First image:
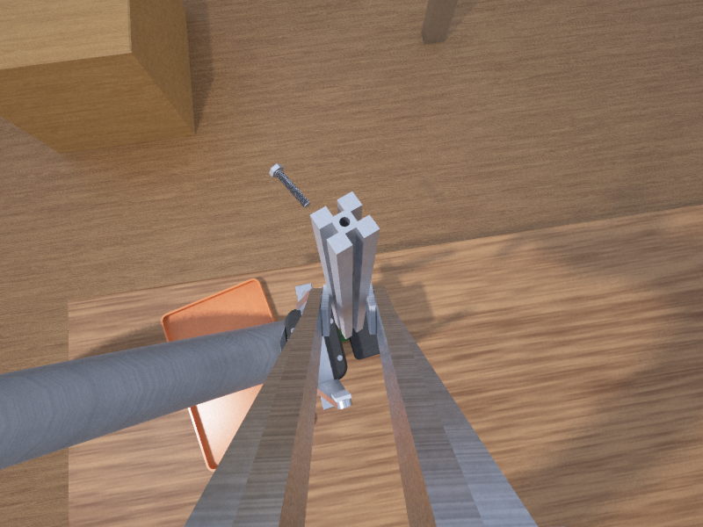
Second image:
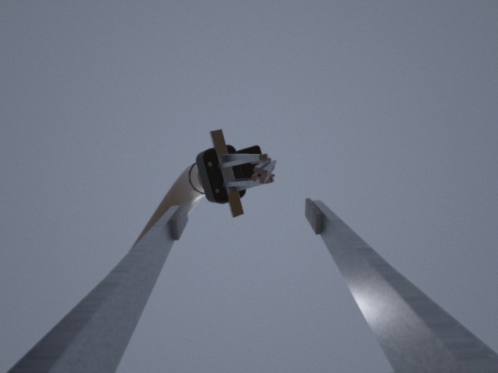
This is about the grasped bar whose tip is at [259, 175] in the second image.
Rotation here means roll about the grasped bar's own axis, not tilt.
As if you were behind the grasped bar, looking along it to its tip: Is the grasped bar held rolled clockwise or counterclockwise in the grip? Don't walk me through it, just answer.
counterclockwise
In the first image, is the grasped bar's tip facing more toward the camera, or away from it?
away
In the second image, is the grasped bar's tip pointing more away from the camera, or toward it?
toward
